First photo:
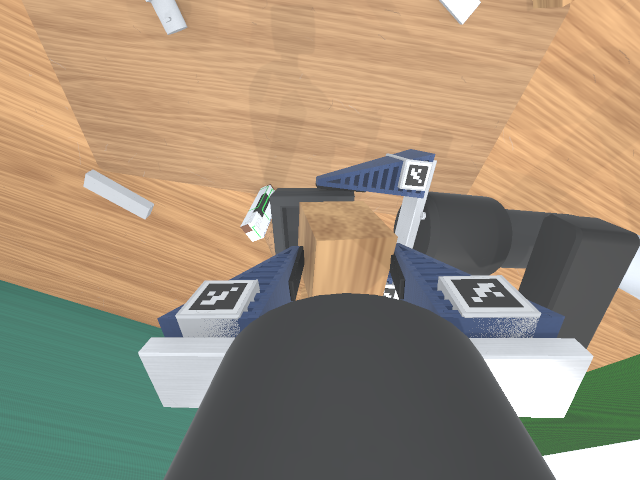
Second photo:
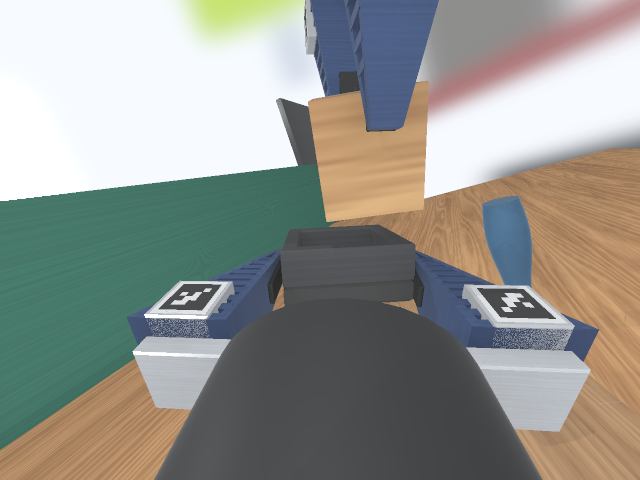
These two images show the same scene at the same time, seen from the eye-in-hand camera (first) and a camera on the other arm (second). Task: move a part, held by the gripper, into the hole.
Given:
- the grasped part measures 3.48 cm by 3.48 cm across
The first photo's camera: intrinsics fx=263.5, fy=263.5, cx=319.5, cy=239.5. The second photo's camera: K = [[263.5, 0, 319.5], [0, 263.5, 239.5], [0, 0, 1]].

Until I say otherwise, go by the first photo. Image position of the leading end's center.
[329, 230]
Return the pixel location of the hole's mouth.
[312, 236]
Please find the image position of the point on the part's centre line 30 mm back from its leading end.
[346, 261]
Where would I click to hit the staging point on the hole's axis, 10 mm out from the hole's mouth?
[311, 242]
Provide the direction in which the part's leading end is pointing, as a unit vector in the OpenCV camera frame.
[-0.23, -0.50, 0.83]
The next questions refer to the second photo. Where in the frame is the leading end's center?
[367, 198]
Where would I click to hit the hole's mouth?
[340, 235]
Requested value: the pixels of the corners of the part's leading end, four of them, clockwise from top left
[325, 190], [399, 180], [423, 209], [326, 222]
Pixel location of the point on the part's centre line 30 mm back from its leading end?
[362, 121]
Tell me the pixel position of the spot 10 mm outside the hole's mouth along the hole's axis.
[339, 213]
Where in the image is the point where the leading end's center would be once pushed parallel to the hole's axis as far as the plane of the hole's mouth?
[367, 238]
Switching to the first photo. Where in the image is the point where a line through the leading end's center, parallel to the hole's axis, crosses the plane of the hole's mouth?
[330, 220]
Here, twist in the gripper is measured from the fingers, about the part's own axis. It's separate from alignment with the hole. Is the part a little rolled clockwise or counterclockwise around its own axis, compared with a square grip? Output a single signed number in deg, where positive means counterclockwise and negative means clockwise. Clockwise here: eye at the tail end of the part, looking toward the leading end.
-9
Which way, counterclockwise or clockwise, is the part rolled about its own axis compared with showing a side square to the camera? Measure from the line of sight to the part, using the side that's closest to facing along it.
clockwise
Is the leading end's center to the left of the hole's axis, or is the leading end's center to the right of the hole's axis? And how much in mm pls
right, 9.0 mm
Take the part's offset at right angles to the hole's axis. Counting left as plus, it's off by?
-9.0 mm
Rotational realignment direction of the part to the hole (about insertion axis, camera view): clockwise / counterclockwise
counterclockwise
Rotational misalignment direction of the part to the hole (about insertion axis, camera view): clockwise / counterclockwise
clockwise
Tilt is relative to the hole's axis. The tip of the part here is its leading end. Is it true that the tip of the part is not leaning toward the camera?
No
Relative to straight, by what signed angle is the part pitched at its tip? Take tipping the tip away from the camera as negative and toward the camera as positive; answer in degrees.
+4°
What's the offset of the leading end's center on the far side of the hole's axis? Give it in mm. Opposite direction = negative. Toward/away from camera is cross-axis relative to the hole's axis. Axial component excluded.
-12.5
